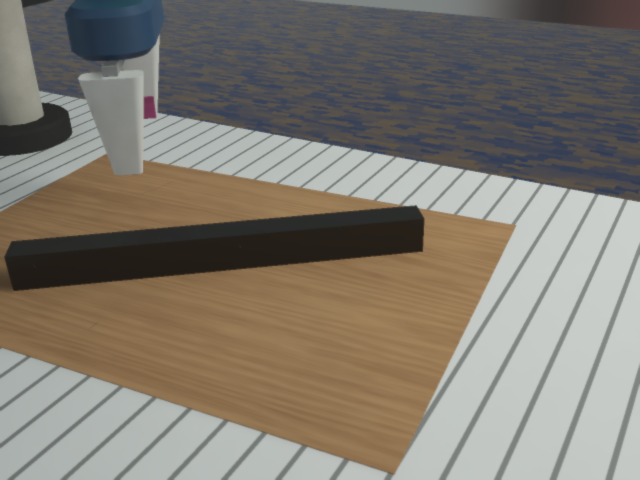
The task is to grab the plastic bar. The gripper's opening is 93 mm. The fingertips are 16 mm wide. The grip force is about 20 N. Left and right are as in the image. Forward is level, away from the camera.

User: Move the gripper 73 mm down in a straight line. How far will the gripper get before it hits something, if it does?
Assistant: About 46 mm
